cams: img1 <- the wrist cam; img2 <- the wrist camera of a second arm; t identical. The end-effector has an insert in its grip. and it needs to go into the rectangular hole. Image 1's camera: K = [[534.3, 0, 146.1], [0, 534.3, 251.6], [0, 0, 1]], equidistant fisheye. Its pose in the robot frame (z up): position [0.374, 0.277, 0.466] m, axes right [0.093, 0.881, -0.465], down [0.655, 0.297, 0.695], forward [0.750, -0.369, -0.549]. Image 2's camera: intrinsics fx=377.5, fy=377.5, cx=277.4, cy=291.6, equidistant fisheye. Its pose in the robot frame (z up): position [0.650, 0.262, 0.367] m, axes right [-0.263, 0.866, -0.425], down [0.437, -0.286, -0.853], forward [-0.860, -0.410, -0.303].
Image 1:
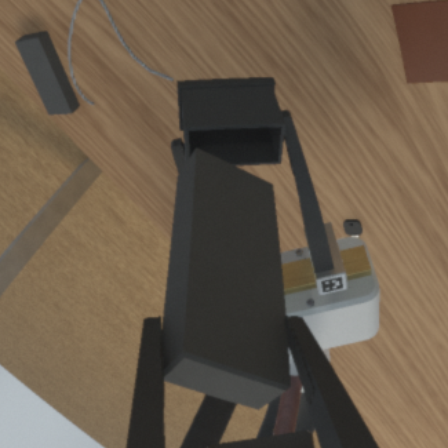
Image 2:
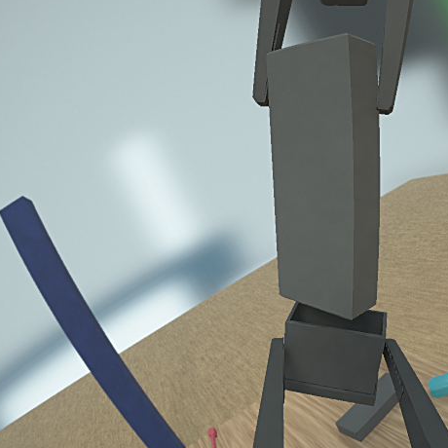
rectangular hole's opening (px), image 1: (235, 146)
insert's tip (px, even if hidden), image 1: (225, 178)
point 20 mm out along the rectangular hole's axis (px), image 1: (241, 177)
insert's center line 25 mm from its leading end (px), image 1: (225, 218)
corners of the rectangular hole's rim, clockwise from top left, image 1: (188, 131), (281, 127), (278, 162), (190, 166)
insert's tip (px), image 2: (326, 301)
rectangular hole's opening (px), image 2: (338, 316)
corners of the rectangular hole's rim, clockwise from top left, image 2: (299, 299), (383, 313), (382, 335), (289, 320)
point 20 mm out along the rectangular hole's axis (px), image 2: (343, 273)
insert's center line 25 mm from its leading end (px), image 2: (325, 240)
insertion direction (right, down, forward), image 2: [-0.03, 0.89, 0.46]
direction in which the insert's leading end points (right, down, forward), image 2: [0.05, 0.92, 0.38]
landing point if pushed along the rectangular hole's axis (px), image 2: (323, 324)
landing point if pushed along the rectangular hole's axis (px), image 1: (222, 162)

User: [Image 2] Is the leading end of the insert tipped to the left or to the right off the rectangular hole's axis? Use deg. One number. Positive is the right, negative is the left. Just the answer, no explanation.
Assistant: 5

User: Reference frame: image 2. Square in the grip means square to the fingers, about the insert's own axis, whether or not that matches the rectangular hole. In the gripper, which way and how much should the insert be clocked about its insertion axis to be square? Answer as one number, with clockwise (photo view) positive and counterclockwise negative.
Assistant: -24°

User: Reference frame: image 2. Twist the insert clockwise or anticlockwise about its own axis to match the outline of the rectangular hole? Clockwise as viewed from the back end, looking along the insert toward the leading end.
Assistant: anticlockwise

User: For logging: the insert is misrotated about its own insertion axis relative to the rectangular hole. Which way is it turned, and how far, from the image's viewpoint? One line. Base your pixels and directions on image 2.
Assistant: clockwise 29 degrees

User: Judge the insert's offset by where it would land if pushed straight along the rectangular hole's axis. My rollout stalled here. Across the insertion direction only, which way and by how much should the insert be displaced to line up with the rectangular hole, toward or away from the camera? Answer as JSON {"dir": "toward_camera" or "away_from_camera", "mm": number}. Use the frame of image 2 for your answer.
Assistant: {"dir": "away_from_camera", "mm": 7.7}

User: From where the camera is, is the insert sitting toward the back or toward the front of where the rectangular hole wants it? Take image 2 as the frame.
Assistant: front

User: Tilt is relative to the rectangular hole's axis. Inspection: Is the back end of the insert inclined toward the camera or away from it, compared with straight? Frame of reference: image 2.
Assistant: The back end is inclined 4° away from the camera.

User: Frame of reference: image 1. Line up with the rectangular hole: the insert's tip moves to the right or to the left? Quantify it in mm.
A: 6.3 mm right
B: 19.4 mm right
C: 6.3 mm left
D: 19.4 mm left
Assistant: A

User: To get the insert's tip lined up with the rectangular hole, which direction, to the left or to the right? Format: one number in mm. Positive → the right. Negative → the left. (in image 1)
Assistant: 6.3
